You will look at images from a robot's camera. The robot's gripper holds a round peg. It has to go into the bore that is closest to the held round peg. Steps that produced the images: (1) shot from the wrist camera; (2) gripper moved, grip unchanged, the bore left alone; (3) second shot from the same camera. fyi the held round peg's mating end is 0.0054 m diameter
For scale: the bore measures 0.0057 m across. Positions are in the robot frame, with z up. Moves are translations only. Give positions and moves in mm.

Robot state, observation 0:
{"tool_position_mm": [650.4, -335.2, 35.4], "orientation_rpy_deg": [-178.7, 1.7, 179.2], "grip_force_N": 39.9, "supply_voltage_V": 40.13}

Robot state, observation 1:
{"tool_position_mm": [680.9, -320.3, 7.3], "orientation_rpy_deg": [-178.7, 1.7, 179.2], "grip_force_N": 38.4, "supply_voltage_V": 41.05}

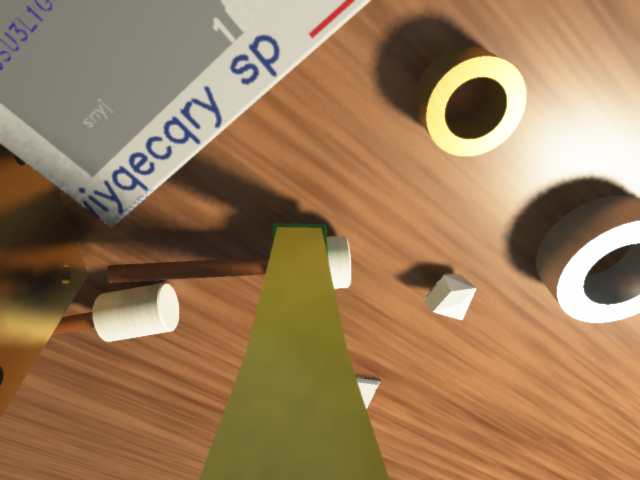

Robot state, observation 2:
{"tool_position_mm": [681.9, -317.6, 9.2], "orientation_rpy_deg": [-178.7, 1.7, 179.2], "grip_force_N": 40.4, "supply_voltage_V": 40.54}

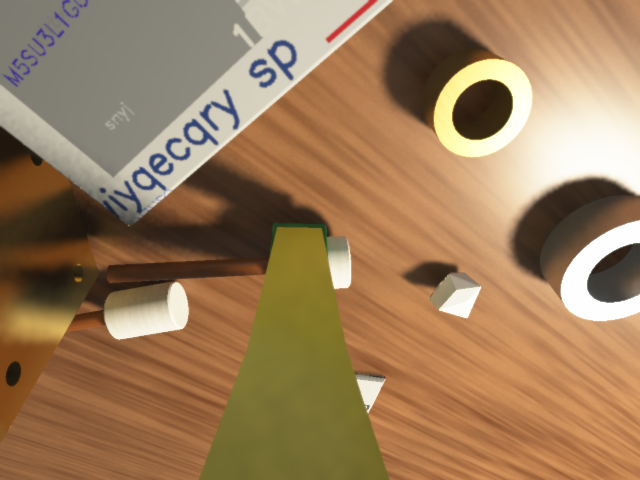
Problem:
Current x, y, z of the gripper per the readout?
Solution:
[681.9, -317.6, 9.2]
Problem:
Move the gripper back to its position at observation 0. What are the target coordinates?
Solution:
[650.4, -335.2, 35.4]
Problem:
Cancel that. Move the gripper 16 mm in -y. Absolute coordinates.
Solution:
[681.9, -333.6, 9.2]
